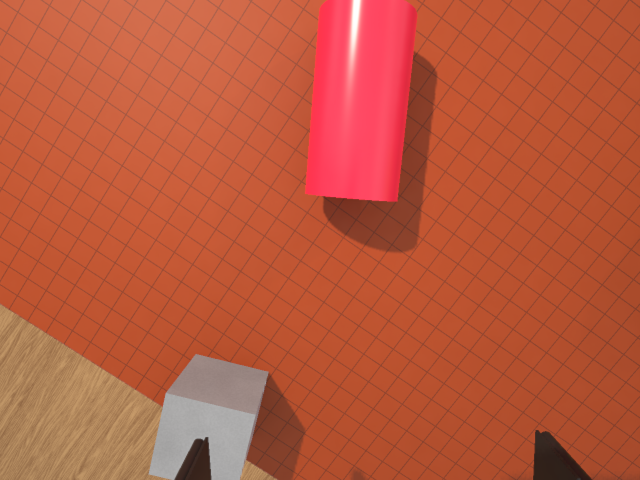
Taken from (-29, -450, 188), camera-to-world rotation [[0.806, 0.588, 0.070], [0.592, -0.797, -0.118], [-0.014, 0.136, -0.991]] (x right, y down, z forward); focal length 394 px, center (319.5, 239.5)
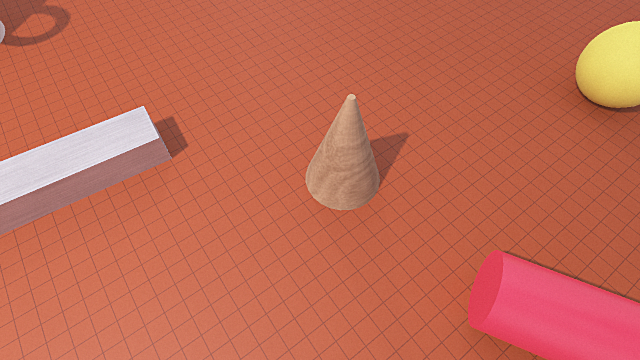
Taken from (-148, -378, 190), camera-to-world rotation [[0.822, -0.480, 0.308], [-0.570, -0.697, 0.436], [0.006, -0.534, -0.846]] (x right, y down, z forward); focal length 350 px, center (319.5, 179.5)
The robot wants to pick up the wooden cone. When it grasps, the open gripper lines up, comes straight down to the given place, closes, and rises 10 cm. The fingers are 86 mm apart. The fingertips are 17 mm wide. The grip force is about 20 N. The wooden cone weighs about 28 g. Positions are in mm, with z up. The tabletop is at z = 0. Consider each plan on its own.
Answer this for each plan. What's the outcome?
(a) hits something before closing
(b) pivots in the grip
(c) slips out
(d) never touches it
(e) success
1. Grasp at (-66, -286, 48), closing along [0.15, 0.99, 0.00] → e
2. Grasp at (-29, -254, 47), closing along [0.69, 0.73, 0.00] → a
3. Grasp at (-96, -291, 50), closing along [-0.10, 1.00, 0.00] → d
